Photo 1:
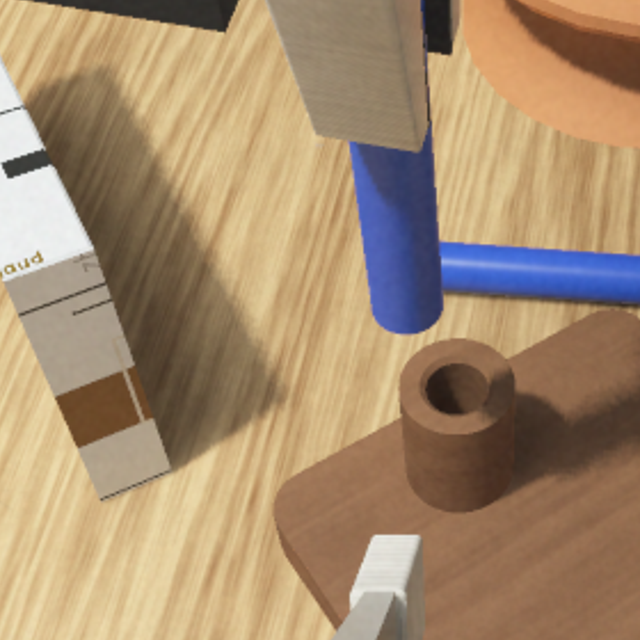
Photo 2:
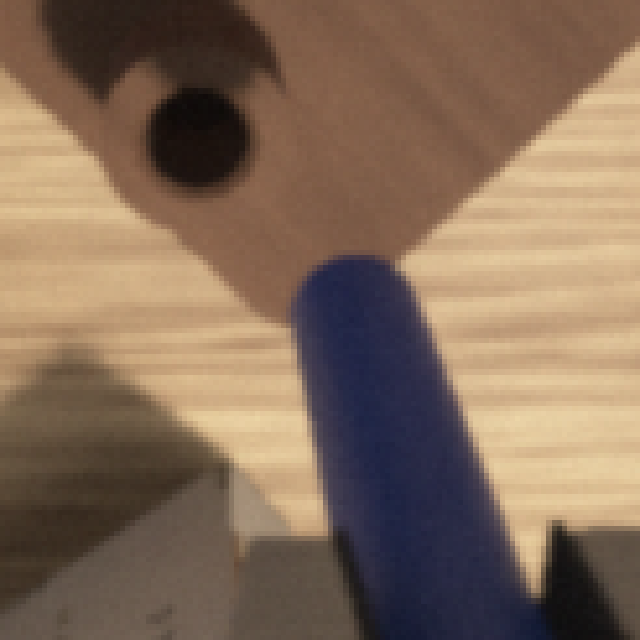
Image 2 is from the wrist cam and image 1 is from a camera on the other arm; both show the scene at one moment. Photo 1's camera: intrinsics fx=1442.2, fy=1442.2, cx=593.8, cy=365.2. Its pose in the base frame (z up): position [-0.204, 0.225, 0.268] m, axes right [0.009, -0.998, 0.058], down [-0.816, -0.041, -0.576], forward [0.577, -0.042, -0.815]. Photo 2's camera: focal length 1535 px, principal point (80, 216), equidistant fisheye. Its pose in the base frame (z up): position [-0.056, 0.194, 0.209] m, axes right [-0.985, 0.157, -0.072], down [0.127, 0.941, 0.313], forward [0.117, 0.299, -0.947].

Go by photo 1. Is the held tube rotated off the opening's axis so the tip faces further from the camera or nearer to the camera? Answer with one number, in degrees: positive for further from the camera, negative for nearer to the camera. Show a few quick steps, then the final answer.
If it were straight, the held tube would be seen about 38° from end-on
It's seen about 37° from end-on
Its tail end leans 38 - 37 = 1° nearer to the camera, so its tip points further from the camera
So: 1

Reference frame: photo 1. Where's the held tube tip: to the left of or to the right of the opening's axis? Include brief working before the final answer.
Tip at (407, 305), opening at (457, 385)
Gap along the axis ≈ 41.4 mm
Pushed straight in, it lands at (418, 443)
Its miss has a component of 41.8 px to the left
Scale that way ≈ 5.4 px/mm
Offset = 41.8 / 5.4 = 7.7 mm
So: Left

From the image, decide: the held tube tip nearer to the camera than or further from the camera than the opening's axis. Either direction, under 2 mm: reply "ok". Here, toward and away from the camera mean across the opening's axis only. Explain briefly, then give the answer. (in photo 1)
Photo 1: tip at (407, 305), opening at (457, 385)
Photo 2: tip at (354, 315), opening at (196, 141)
Let g be the gap along the axis, d the offset away from photo 1's camera, and s the offset to the right in photo 1
s ≈ -7.7 mm
In photo 1 it looks 13.1 mm out along the axis: 0.57 g + 0.82 d + 0.02 s = 13.1
In photo 2 it looks 13.9 mm across the axis (right is positive): -0.97 d - 0.25 s = 13.9
Solving: g = 41.0 mm, d = -12.3 mm
So: Nearer
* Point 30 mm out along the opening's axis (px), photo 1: (453, 287)
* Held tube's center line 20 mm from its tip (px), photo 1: (399, 225)
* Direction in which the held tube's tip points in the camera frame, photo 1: [-0.05, 0.56, 0.83]
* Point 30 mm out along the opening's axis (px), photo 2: (196, 226)
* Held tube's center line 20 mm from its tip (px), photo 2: (383, 415)
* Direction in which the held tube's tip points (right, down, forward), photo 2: [0.05, -0.32, 0.95]
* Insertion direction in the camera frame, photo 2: [0.07, -0.31, 0.95]
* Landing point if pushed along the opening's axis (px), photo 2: (319, 178)
